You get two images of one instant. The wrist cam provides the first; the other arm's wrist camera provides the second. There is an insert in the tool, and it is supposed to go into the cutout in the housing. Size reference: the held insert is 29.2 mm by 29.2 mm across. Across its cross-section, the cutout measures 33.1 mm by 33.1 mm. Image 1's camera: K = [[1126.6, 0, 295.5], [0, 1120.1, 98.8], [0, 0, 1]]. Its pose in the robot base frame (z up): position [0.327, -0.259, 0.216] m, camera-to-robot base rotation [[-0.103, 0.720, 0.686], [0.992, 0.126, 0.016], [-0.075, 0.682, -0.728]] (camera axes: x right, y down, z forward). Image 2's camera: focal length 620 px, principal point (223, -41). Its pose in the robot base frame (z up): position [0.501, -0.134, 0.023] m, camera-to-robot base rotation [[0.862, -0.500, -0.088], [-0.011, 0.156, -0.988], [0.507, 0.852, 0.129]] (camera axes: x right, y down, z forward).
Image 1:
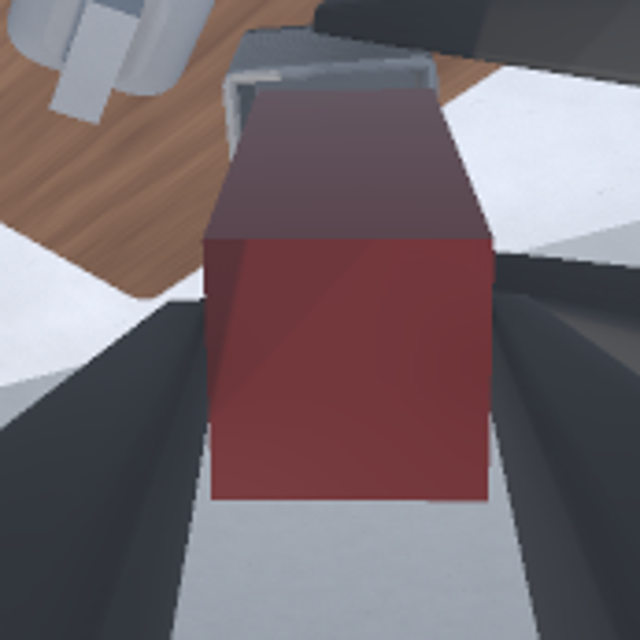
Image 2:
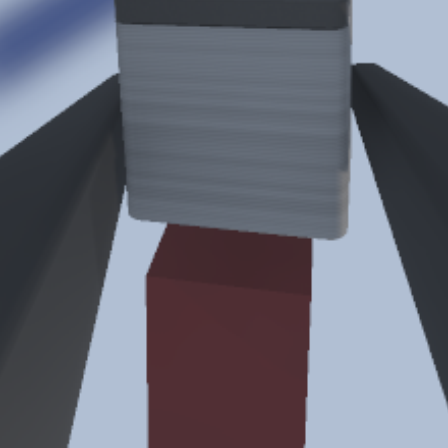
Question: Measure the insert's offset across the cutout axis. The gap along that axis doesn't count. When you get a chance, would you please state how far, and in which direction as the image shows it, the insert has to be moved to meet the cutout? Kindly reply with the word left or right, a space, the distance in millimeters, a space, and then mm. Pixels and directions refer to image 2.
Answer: right 2.9 mm
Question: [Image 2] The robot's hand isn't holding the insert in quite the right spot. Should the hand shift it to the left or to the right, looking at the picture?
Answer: It should shift it to the right.
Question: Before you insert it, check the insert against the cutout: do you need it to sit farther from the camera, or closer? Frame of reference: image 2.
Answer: Farther
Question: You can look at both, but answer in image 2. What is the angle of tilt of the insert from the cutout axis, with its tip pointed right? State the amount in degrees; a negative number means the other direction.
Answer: 3
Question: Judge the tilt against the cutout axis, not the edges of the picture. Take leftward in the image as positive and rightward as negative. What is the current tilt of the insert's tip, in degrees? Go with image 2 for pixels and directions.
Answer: -3°
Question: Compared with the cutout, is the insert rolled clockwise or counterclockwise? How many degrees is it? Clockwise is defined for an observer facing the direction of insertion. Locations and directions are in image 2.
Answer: 4° clockwise
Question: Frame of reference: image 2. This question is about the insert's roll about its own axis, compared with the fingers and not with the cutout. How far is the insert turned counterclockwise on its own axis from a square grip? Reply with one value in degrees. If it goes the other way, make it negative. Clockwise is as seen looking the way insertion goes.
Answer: -1
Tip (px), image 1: (346, 173)
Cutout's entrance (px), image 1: (336, 166)
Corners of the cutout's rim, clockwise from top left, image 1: (236, 84), (423, 71), (433, 245), (253, 257)
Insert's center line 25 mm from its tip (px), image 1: (346, 219)
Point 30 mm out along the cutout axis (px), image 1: (336, 226)
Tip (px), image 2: (237, 234)
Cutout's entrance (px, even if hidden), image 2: (250, 173)
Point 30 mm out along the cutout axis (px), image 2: (254, 309)
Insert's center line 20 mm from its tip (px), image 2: (236, 323)
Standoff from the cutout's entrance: 12.2 mm
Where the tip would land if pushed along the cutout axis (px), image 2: (236, 177)
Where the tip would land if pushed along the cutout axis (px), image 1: (345, 152)
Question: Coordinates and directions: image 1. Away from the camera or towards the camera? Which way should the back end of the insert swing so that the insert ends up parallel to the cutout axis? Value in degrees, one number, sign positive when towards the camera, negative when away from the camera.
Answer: -3
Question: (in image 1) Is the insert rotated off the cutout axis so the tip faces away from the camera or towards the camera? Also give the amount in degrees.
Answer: 3° away
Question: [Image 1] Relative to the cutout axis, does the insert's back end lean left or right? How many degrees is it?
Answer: 0°
